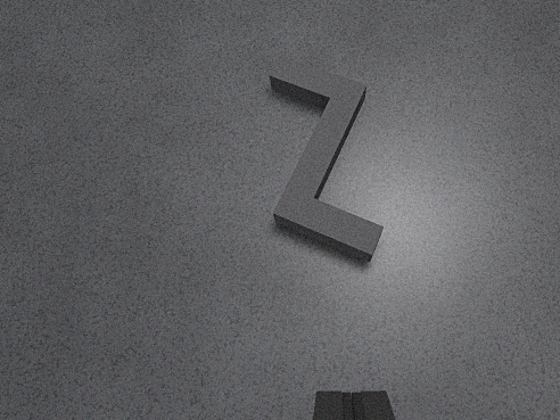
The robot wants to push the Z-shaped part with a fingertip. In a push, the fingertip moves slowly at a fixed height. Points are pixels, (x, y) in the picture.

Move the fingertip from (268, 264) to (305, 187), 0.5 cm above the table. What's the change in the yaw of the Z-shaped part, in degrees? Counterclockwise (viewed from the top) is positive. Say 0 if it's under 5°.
0

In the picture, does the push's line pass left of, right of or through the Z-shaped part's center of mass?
Through it

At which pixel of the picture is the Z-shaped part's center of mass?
(322, 151)

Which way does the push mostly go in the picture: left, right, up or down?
up
